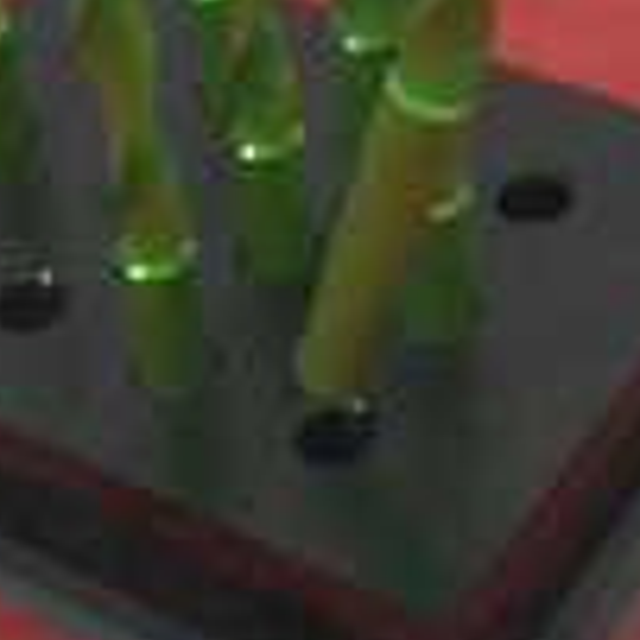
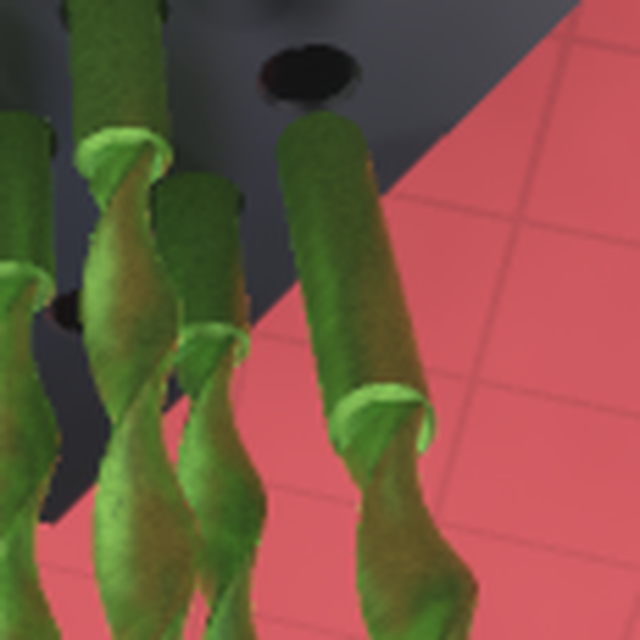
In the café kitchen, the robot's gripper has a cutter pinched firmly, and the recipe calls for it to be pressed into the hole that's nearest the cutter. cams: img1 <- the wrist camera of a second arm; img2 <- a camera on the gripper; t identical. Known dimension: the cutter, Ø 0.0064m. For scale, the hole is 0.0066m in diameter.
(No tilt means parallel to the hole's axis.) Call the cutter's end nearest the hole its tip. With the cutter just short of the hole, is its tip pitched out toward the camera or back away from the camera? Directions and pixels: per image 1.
Back away from the camera
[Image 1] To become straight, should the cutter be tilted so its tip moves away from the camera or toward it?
It should be tilted so its tip moves toward the camera.
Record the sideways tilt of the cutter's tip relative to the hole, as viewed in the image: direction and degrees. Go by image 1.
Left, 18°
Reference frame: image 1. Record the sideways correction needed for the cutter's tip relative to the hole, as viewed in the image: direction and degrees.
Right, 18°
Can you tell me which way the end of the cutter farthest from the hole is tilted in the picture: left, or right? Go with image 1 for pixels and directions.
Right
